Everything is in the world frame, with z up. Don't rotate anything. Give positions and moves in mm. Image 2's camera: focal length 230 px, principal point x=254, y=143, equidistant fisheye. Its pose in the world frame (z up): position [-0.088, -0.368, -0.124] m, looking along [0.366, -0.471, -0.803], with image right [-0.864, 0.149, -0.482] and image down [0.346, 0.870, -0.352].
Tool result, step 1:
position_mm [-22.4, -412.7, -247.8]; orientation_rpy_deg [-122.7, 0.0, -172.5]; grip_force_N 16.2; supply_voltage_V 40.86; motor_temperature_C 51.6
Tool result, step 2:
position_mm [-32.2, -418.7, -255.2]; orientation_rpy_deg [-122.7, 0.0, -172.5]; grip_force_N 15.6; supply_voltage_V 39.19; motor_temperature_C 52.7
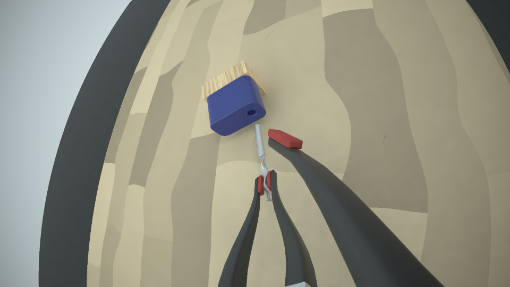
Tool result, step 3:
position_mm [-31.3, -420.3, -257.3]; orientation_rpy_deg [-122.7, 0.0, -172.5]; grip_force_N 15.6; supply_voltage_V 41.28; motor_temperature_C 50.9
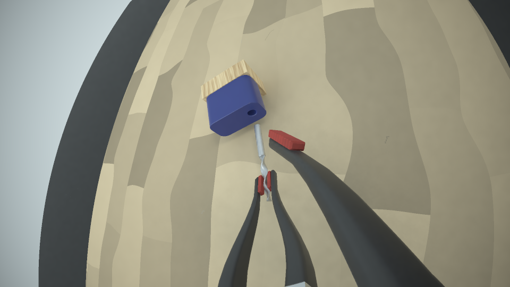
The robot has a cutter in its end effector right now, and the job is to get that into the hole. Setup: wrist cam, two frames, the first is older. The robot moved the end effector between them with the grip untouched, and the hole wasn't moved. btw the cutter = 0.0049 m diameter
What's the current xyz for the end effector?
[-31.3, -420.3, -257.3]
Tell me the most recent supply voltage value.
41.28 V
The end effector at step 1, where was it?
[-22.4, -412.7, -247.8]
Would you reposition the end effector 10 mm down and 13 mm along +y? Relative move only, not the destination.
[0.0, 13.0, -10.0]
